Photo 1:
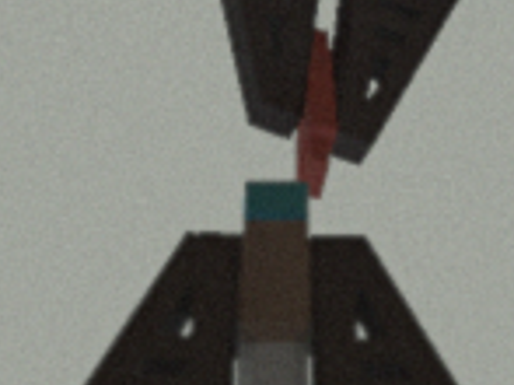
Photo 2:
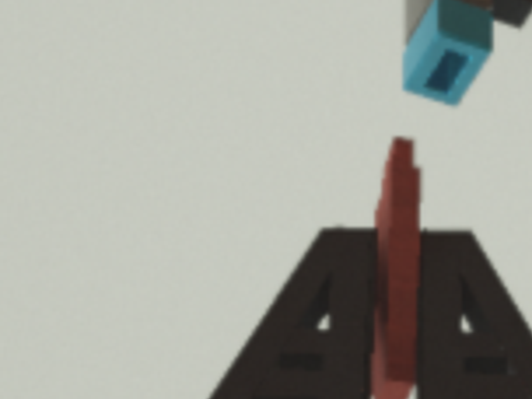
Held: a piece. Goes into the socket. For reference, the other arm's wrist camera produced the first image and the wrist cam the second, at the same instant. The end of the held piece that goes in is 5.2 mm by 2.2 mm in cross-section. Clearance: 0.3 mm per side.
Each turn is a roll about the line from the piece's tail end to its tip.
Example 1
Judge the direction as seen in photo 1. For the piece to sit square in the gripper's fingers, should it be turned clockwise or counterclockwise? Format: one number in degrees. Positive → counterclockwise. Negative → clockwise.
-11
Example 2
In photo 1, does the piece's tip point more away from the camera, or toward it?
toward
